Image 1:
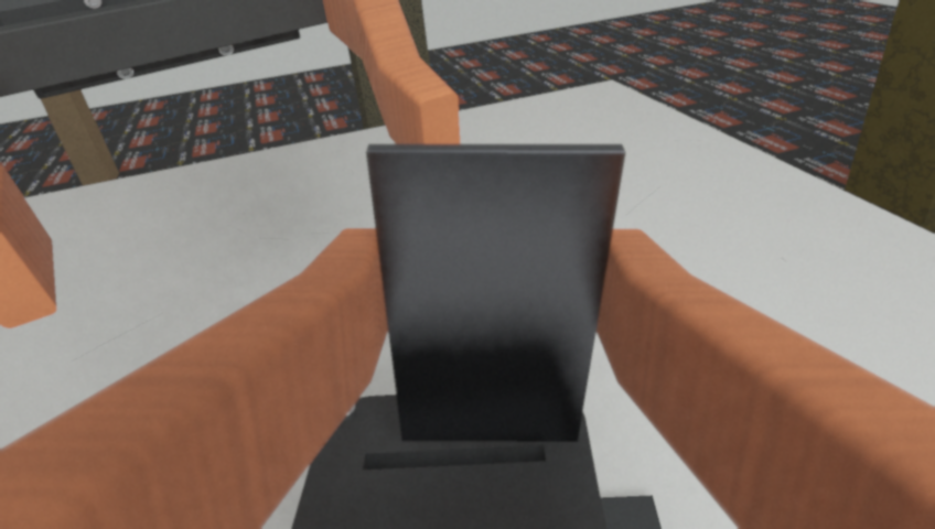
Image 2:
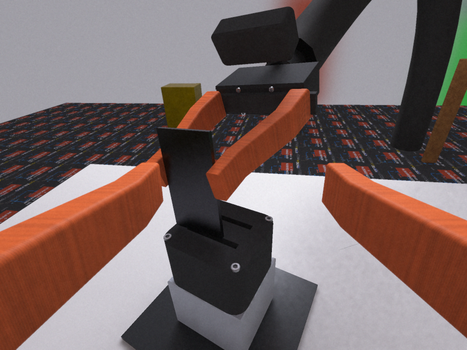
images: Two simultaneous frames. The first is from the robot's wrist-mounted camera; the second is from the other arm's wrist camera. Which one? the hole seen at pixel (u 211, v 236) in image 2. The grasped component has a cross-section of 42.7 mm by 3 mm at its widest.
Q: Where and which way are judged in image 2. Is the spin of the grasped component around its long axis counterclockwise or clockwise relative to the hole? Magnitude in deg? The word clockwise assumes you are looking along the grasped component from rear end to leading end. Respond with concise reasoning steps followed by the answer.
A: Across its leading end, its midline runs from [178, 223] to [222, 238]
Matched to the hole, that would run from [178, 223] to [222, 238]
So it's rolled about 0°
Final answer: 0°

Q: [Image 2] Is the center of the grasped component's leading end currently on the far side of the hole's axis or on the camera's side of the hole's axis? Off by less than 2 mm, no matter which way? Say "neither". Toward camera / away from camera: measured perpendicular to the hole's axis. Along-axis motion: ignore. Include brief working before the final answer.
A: Image 2: leading end at [199, 230], hole at [211, 236]
Image 1: leading end at [489, 436], hole at [453, 457]
Let g be the gap along the axis, d the offset away from image 2's camera, and s the offset to the right in image 2
s ≈ -8.5 mm
In image 2 it looks 5.5 mm out along the axis: 0.73 g + 0.68 d + 0.02 s = 5.5
In image 1 it looks 3.1 mm out along the axis: 0.63 g - 0.66 d - 0.4 s = 3.1
Solving: g = 3.9 mm, d = 4.2 mm
Final answer: Far side

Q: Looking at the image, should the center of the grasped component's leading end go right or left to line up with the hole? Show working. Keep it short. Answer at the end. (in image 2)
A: Leading end at [199, 230], hole at [211, 236]
Gap along the axis ≈ 3.8 mm
Pushed straight in, it lands at [199, 234]
Its miss has a component of 11.4 px left
Scale that way ≈ 1.34 px/mm
Offset = 11.4 / 1.34 = 8.5 mm
Final answer: Right

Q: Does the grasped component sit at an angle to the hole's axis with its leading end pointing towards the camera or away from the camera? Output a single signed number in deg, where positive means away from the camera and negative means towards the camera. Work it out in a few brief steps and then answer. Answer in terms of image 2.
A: If it were straight, the grasped component would be seen about 49° from end-on
It's seen about 55° from end-on
Its rear end leans 55 - 49 = 6° away from the camera, so its leading end points towards the camera
Final answer: -6

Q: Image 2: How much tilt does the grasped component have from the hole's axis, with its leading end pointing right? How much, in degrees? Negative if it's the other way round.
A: 1
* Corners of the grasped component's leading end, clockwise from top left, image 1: [403, 431], [576, 432], [578, 442], [401, 441]
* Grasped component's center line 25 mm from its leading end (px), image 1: [491, 365]
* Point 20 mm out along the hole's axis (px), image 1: [444, 399]
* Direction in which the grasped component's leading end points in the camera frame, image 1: [0.00, 0.80, 0.60]
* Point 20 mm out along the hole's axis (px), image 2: [209, 215]
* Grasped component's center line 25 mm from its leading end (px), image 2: [194, 201]
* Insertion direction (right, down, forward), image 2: [0.03, 0.87, 0.50]
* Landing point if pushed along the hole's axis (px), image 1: [490, 447]

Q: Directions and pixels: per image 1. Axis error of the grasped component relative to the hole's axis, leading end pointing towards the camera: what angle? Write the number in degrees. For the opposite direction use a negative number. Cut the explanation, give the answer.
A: -4

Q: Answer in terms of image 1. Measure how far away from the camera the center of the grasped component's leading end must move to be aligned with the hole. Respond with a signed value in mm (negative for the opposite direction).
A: -1.3

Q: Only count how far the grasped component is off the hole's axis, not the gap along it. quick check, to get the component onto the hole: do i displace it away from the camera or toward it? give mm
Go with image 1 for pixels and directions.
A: toward the camera, 1.3 mm

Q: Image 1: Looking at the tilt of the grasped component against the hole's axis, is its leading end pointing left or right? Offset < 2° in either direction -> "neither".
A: Left

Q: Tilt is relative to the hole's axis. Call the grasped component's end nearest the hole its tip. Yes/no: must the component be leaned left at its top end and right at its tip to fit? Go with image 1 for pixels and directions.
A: yes
